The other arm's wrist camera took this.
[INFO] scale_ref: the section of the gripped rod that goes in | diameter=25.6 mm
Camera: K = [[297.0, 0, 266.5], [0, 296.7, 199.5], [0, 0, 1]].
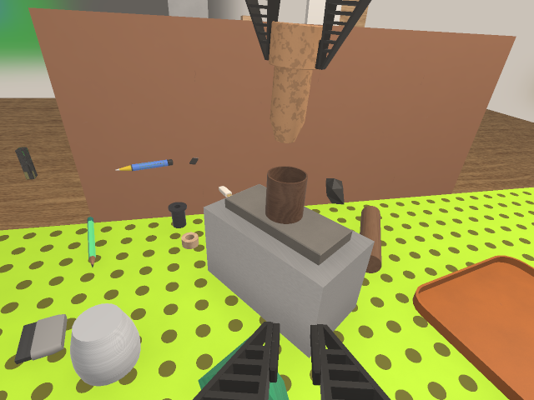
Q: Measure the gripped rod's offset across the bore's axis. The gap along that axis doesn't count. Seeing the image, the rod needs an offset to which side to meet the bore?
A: The right

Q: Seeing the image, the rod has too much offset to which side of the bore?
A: The left

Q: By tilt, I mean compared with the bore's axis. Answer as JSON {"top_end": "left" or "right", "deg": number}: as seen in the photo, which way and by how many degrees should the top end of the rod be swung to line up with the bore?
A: {"top_end": "left", "deg": 2}

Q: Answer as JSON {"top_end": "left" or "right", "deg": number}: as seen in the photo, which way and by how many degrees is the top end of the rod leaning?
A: {"top_end": "right", "deg": 2}

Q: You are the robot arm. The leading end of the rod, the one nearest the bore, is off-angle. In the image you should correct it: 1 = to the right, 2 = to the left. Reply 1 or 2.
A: 1

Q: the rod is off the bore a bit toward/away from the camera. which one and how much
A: toward, 5.4 mm

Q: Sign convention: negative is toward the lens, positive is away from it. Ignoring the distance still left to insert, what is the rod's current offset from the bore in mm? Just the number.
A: -5.4
